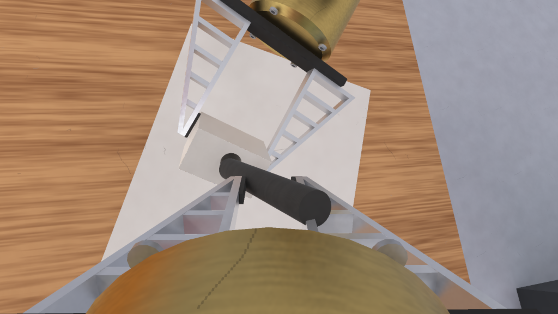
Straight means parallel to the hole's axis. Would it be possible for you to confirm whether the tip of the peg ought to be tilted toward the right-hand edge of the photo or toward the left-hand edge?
It ought to be tilted toward the right-hand edge.
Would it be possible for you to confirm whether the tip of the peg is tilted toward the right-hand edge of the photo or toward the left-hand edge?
It is tilted toward the left-hand edge.
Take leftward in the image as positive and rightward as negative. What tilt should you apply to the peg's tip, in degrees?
-17°
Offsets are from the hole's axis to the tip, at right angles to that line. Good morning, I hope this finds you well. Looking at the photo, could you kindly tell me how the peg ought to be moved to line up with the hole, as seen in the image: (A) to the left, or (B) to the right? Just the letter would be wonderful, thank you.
B
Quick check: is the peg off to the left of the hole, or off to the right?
It's off to the left.
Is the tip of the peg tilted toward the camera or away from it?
away
